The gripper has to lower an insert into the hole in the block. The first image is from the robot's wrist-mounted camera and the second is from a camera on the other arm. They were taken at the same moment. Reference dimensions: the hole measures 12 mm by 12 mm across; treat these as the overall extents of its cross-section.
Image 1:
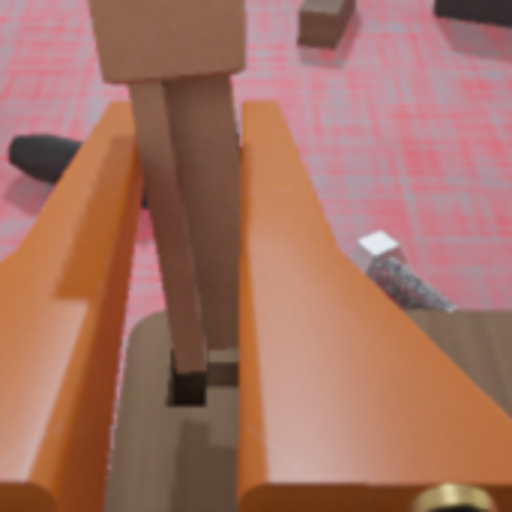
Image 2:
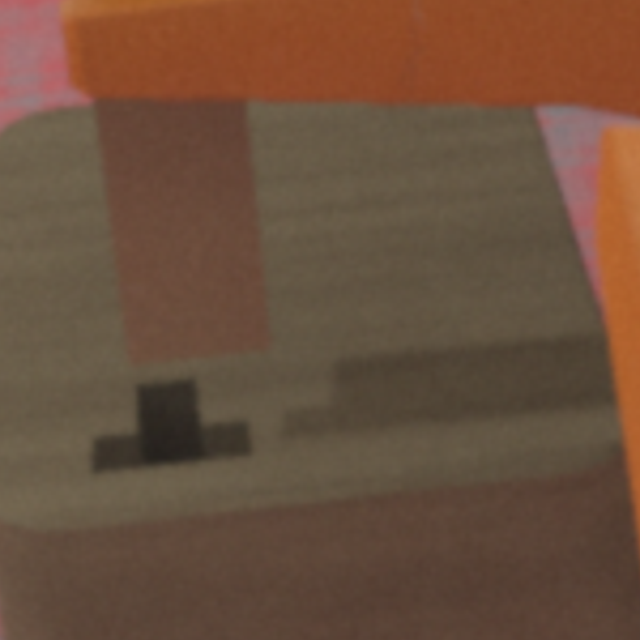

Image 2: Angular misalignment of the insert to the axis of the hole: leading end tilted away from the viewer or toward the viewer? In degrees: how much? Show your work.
Leading end at x=196, y=316
10 mm back along its center line: x=183, y=205
If it were straight, that would be at x=182, y=198
The difference has a component of 6.5 px toward the viewer
At about 6.41 px/mm, that's 6.5 / 6.41 = 1.0 mm
Its back end leans asin(1.0 / 10) = 6° that way, so its leading end points away from the viewer
Final answer: Away, 6°
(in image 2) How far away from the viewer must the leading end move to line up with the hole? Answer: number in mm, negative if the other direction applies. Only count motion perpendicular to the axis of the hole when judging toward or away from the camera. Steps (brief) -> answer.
Image 2: leading end at x=196, y=316, hole at x=168, y=422
Image 1: leading end at x=220, y=341, hole at x=214, y=375
Let g be the gap along the axis, d the offset away from image 2's camera, and s the offset to the right in image 2
s ≈ 3.0 mm
In image 2 it looks 7.5 mm out along the axis: 0.85 g + 0.53 d = 7.5
In image 1 it looks 0.8 mm across the axis (right is positive): 1.0 d - 0.02 s = 0.8
Solving: g = 8.3 mm, d = 0.9 mm
Final answer: -0.9
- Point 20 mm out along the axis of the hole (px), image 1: x=212, y=251
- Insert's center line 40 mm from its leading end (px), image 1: x=179, y=54
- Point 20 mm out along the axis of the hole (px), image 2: x=139, y=188
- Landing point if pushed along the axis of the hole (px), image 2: x=207, y=411
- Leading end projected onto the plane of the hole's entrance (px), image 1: x=220, y=391
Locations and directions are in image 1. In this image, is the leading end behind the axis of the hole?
No
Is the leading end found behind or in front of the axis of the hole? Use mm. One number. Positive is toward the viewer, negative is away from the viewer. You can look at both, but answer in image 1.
+3.0
